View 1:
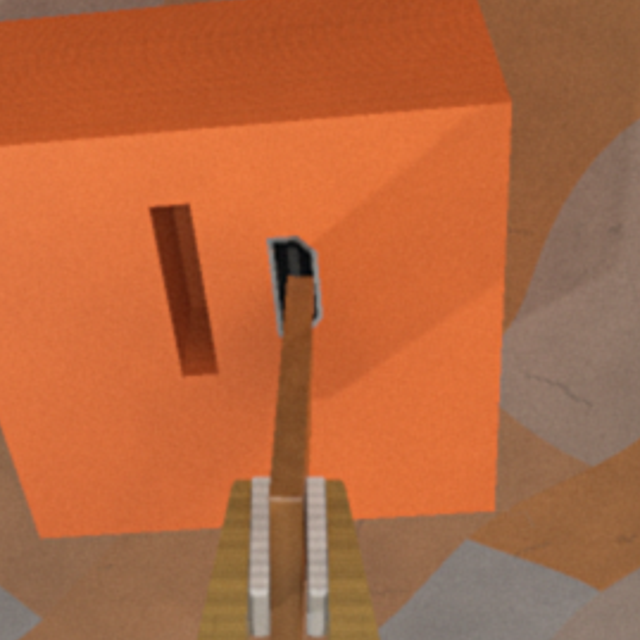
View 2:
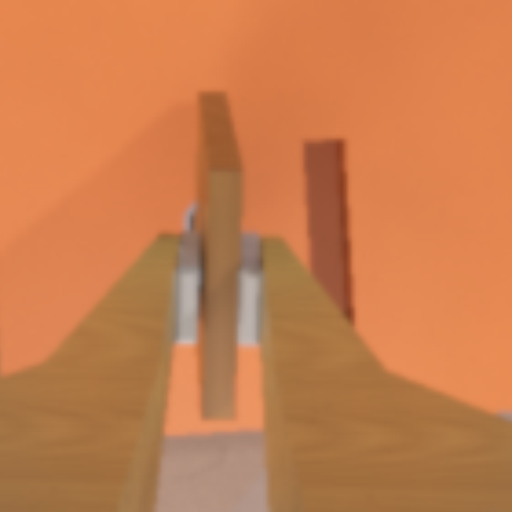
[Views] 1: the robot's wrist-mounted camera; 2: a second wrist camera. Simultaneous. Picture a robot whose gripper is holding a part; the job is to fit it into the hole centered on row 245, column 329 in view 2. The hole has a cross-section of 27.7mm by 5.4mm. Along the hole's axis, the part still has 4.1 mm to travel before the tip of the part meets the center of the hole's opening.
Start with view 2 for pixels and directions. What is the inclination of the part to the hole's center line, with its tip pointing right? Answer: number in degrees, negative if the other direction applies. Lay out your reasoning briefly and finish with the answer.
Tip at [209, 192]
30 mm back along its center line: [217, 258]
If it were straight, that would be at [207, 247]
The difference has a component of 9.8 px right
At about 9.33 px/mm, that's 9.8 / 9.33 = 1.1 mm
Its rear end leans asin(1.1 / 30) = 2° that way, so its tip points left
Answer: -2
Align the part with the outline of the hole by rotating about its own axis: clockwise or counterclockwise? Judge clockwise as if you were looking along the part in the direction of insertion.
Counterclockwise
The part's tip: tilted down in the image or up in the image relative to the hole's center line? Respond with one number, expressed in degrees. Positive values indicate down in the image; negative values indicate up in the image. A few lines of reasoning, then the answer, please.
Tip at [209, 192]
30 mm back along its center line: [217, 258]
If it were straight, that would be at [207, 247]
The difference has a component of 11.7 px down in the image
At about 9.12 px/mm, that's 11.7 / 9.12 = 1.3 mm
Its rear end leans asin(1.3 / 30) = 2° that way, so its tip points up in the image
Answer: -2
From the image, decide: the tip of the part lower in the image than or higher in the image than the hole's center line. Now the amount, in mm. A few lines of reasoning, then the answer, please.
Tip at [209, 192], hole at [329, 245]
Gap along the axis ≈ 4.1 mm
Pushed straight in, it lands at [209, 186]
Its miss has a component of 60.5 px up in the image
Scale that way ≈ 7.64 px/mm
Offset = 60.5 / 7.64 = 7.9 mm
Answer: Higher, 7.9 mm
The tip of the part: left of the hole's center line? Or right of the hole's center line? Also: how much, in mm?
Left, 15.4 mm
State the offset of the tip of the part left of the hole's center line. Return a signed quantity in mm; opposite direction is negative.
15.4
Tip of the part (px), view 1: [300, 357]
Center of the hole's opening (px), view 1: [185, 295]
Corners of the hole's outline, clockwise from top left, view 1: [148, 206], [189, 203], [219, 374], [182, 376]
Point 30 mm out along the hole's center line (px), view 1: [165, 439]
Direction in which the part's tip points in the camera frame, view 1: [0.04, -0.63, 0.77]
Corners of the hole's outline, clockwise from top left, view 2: [302, 141], [344, 138], [356, 348], [314, 351]
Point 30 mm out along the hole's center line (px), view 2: [347, 307]
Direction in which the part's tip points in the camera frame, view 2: [-0.08, -0.17, 0.98]
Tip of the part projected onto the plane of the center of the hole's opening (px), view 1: [300, 339]
